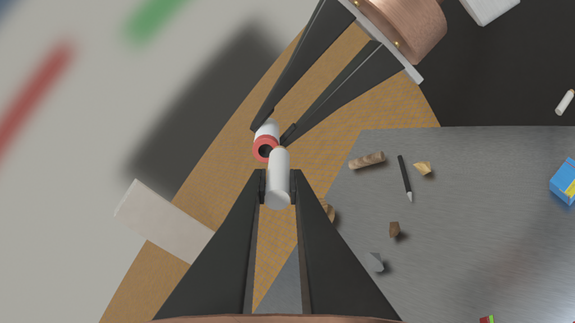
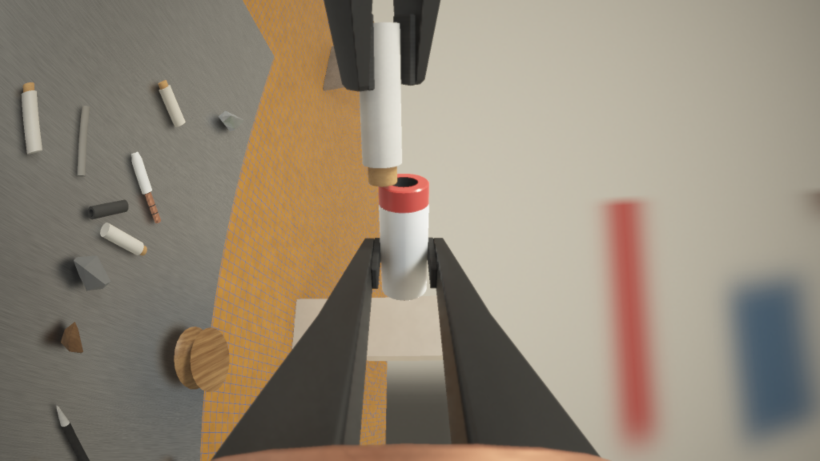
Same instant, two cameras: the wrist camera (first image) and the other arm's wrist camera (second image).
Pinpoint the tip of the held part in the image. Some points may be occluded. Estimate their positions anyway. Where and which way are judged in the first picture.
(279, 151)

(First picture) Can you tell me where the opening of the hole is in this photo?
(265, 151)

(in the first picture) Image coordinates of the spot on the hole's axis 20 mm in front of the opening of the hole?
(264, 166)

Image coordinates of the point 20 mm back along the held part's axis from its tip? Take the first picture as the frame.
(278, 169)

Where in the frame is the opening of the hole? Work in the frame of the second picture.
(403, 181)

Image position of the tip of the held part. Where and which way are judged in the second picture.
(382, 182)

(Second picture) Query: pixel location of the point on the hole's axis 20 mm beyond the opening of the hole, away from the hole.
(403, 121)

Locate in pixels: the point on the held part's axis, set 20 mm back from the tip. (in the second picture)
(380, 117)

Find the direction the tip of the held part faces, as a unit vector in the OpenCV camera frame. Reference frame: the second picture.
[0.01, 0.91, 0.42]

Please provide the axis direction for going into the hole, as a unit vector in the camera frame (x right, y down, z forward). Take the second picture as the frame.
[0.00, 0.88, 0.47]

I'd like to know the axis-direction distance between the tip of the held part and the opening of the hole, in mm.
2.2

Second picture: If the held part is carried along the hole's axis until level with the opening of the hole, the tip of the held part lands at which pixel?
(383, 188)

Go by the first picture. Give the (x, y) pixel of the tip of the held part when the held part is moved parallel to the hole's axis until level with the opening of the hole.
(279, 150)

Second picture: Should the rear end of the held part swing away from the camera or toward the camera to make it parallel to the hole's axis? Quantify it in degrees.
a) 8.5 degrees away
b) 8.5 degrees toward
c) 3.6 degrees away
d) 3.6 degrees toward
d

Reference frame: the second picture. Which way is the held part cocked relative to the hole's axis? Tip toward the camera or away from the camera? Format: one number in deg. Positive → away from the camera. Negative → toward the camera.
-3.6

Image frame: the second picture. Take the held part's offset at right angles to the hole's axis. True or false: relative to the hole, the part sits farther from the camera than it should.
False

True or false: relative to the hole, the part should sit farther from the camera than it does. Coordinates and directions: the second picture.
True
